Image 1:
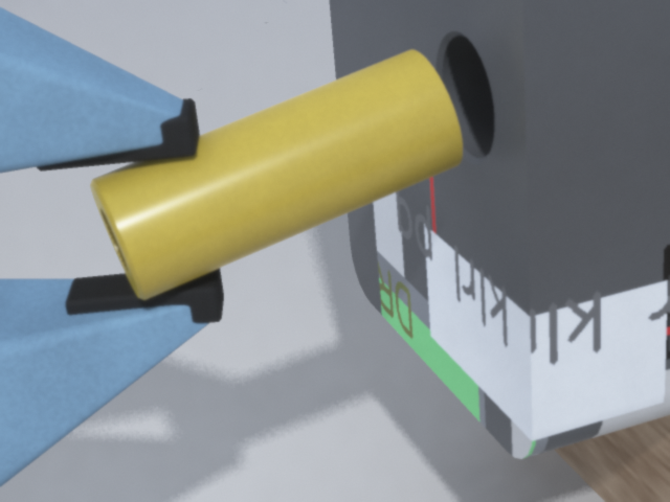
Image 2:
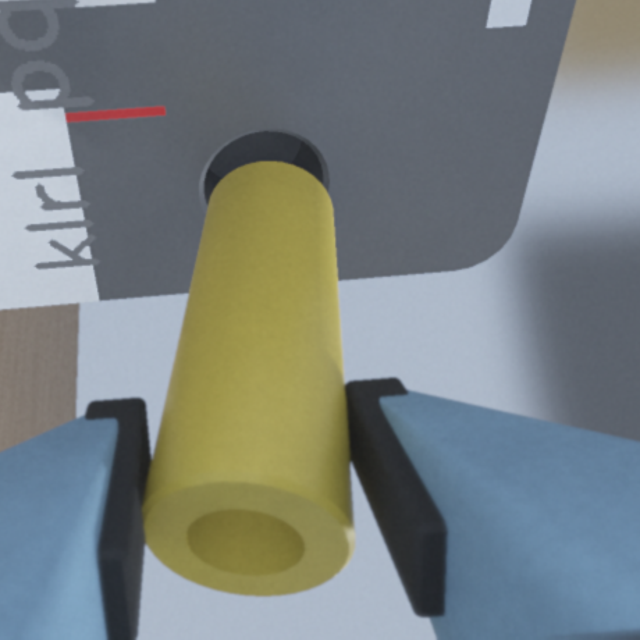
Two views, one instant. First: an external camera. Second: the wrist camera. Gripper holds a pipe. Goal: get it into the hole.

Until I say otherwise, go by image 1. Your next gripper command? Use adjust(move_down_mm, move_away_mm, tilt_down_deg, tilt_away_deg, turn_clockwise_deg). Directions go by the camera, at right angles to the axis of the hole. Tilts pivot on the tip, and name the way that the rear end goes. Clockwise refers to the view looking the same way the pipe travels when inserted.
adjust(-0.6, 1.3, -10, -4, 0)
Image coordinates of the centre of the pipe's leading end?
(432, 108)
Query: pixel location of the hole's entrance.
(464, 98)
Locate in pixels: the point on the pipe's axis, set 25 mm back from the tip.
(291, 167)
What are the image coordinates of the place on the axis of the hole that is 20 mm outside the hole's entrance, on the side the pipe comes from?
(349, 122)
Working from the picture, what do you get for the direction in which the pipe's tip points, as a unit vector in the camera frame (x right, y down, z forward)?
[0.90, -0.39, 0.20]
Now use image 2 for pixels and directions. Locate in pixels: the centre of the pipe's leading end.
(269, 216)
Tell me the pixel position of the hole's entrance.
(264, 188)
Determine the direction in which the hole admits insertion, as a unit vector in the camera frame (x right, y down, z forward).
[-0.08, -0.56, 0.82]
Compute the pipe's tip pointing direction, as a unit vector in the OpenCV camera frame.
[0.11, -0.57, 0.81]
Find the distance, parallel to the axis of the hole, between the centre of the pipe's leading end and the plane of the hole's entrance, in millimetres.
6.3 mm
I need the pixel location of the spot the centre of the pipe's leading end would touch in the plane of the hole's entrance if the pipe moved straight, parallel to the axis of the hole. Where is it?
(264, 196)
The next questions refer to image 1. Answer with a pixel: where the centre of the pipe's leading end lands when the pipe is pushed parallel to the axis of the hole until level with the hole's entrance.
(468, 101)
